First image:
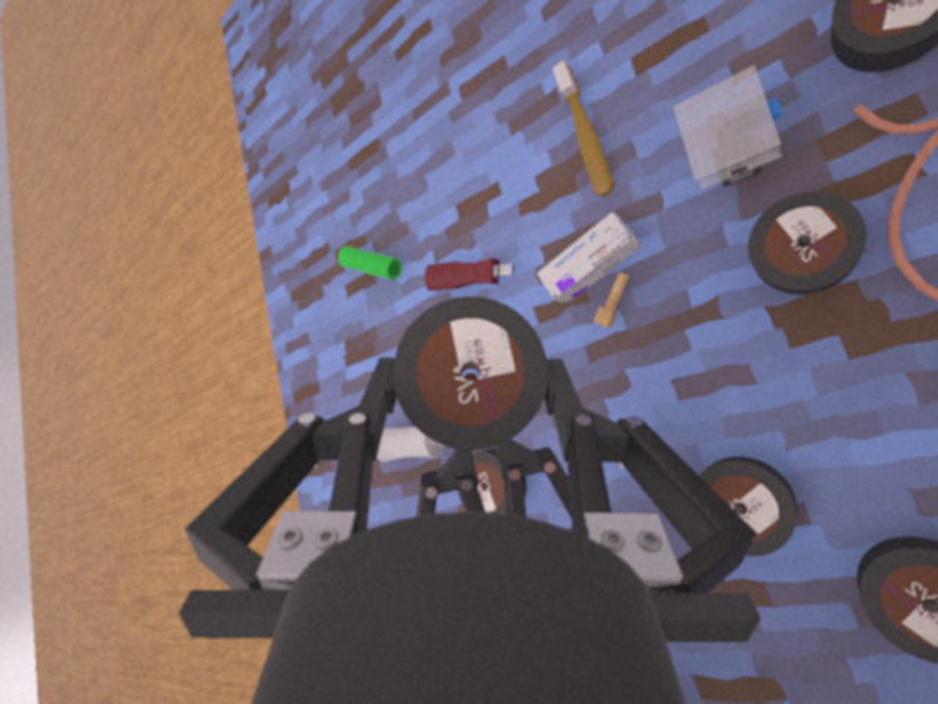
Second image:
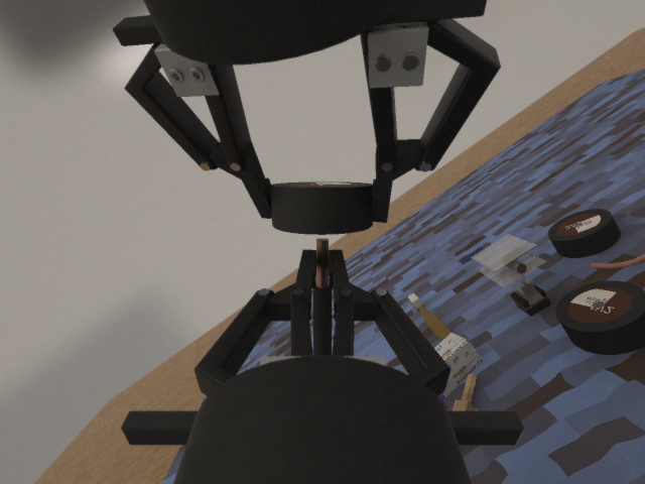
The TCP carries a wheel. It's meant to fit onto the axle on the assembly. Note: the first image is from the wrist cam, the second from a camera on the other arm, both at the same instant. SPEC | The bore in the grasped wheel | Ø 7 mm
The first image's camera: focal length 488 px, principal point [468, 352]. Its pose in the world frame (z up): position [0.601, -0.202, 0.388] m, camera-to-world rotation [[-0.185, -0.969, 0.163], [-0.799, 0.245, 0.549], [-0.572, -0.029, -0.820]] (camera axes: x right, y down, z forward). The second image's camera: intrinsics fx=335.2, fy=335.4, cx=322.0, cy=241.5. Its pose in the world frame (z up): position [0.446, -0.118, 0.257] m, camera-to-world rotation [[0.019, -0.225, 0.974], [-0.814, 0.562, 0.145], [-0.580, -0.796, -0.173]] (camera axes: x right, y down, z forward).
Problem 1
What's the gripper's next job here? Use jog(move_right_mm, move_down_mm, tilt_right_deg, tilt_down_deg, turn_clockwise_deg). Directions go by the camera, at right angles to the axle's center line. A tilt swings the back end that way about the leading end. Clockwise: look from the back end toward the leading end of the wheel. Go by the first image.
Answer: jog(0.0, 0.0, 0, 0, 0)
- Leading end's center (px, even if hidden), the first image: [470, 378]
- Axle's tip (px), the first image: [470, 380]
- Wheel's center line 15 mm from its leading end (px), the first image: [470, 373]
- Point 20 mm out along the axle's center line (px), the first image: [470, 374]
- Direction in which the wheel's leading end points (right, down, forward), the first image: [0.01, 0.17, 0.99]
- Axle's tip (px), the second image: [322, 239]
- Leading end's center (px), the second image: [322, 224]
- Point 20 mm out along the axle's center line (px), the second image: [322, 202]
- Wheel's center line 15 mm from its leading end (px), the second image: [322, 196]
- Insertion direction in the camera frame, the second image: [0.00, 0.97, 0.22]
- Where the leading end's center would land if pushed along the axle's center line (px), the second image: [322, 239]
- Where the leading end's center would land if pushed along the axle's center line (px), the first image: [470, 380]
